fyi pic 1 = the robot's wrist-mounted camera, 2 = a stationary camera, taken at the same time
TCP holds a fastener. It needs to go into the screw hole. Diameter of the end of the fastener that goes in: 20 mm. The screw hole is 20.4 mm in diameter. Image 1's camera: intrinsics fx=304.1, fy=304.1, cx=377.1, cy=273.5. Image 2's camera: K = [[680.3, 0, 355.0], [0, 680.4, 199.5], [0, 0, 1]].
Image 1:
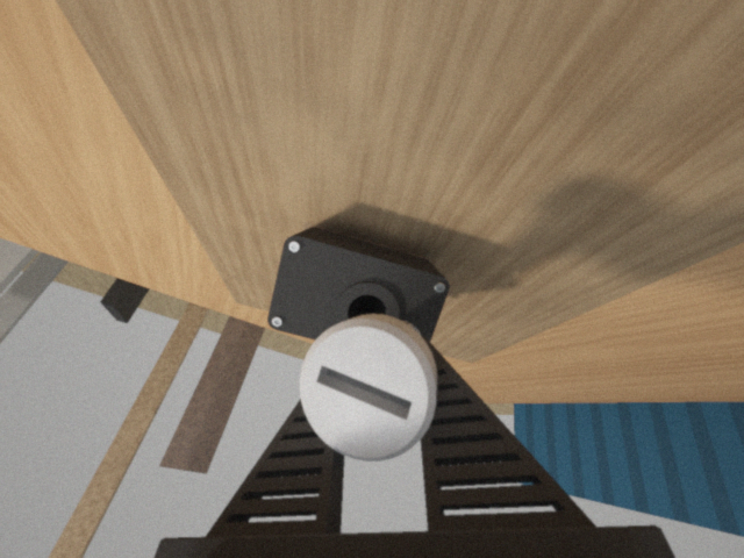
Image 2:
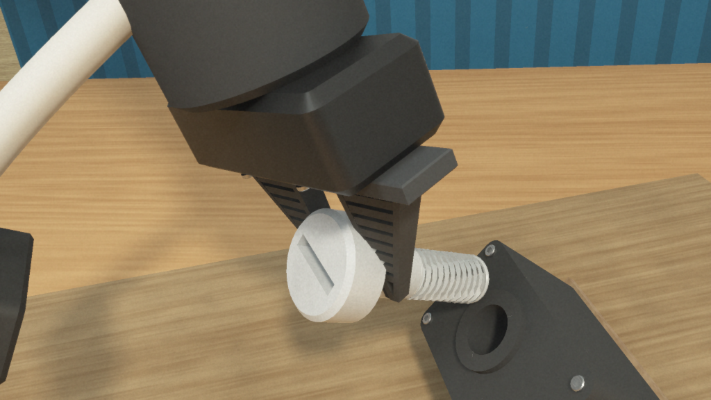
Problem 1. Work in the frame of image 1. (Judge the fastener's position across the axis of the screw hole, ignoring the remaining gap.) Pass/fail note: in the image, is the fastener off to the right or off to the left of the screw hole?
Off to the right

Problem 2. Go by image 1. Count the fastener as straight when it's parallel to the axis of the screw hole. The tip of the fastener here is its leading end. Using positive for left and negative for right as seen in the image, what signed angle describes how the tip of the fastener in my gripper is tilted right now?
-12°

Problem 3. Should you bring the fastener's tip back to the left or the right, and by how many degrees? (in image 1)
The left, 12°

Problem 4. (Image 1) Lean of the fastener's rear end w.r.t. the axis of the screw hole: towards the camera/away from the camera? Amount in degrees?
Towards, 17°

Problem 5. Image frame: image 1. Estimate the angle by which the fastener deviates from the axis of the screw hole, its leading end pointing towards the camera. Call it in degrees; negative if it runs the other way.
-17

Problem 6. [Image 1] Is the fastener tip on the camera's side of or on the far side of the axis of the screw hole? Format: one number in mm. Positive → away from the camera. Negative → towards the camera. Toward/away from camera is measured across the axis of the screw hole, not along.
14.1

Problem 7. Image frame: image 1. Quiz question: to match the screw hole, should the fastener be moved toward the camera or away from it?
Toward it

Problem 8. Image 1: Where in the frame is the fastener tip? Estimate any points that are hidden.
(402, 339)

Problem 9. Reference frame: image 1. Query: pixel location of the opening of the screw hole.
(367, 313)

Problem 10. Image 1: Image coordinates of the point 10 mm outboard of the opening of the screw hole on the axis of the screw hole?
(366, 321)

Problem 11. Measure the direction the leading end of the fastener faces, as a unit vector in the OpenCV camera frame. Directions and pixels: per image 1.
[0.21, 0.03, 0.98]

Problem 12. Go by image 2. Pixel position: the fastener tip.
(471, 279)

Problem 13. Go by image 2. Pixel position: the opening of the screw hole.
(487, 329)

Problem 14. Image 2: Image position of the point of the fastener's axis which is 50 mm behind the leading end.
(377, 270)

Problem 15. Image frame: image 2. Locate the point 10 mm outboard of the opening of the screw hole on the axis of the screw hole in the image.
(468, 319)

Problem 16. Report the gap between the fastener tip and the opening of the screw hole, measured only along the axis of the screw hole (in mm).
4.9 mm

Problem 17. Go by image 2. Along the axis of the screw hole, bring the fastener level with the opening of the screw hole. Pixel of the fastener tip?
(479, 284)

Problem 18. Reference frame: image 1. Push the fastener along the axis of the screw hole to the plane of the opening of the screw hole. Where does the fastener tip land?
(401, 335)

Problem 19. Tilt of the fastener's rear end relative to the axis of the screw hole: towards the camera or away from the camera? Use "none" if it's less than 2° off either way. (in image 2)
Towards

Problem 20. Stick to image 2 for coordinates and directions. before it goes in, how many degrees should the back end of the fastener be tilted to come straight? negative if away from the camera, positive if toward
-12°
